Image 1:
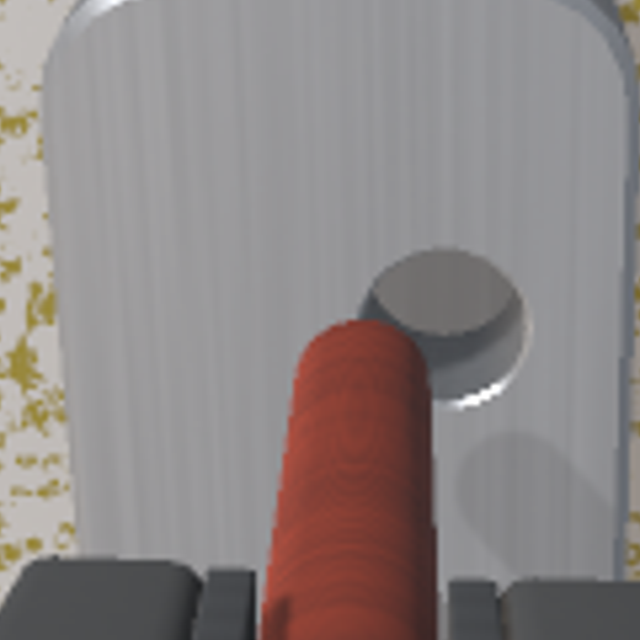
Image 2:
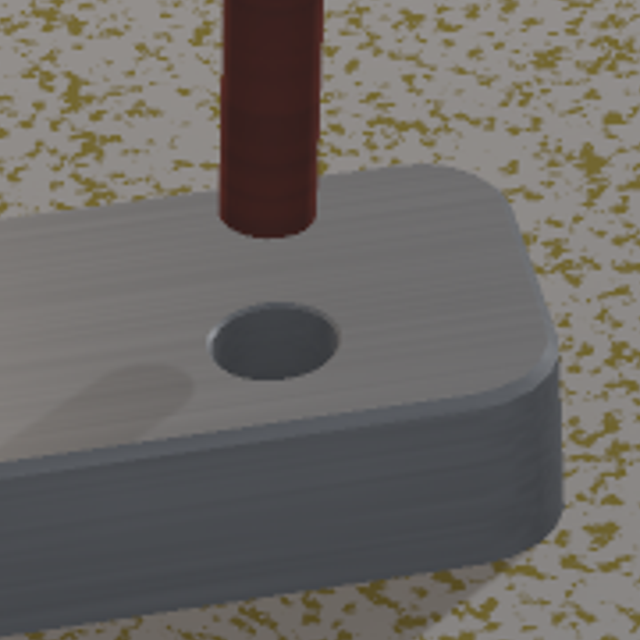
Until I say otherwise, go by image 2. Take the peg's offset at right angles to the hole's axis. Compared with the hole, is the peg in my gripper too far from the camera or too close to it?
It's too far from the camera.

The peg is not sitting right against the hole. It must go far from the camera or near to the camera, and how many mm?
Near to the camera, by 4.7 mm.

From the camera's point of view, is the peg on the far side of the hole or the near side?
The far side

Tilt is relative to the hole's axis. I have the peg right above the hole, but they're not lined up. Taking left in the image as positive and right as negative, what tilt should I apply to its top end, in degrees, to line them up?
5°
